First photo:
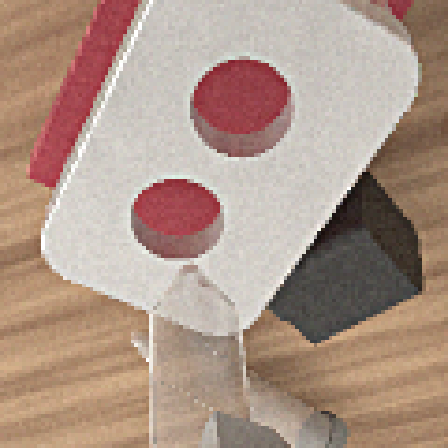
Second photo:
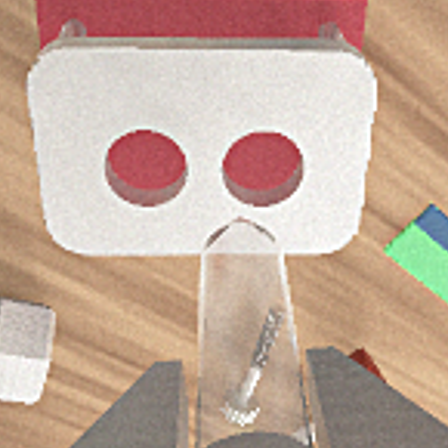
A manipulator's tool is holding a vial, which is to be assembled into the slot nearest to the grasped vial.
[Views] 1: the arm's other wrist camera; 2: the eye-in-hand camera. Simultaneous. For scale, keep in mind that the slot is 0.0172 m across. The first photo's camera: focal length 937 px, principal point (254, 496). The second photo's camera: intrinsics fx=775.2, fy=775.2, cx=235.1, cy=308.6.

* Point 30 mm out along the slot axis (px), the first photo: (177, 329)
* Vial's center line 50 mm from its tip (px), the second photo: (251, 404)
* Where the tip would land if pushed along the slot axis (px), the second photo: (235, 172)
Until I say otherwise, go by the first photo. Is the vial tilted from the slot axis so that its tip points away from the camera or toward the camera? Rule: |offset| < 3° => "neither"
neither
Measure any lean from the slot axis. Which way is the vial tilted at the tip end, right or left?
Left
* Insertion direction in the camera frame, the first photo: [-0.05, -0.77, 0.64]
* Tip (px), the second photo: (239, 225)
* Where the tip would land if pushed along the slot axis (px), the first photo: (189, 195)
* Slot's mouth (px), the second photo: (263, 170)
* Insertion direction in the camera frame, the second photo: [-0.04, -0.58, 0.81]
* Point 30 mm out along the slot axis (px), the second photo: (274, 244)
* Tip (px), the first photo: (190, 272)
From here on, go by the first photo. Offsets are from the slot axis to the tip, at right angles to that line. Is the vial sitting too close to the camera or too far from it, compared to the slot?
Too close
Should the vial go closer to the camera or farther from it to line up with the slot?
Farther
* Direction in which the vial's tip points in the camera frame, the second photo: [-0.02, -0.55, 0.83]
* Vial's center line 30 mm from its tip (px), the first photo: (200, 403)
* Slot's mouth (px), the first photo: (177, 221)
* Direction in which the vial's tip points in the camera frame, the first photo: [-0.09, -0.77, 0.63]
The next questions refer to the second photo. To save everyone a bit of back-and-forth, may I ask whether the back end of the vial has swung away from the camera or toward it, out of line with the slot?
Toward
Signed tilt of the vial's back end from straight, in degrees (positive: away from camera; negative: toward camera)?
-2°
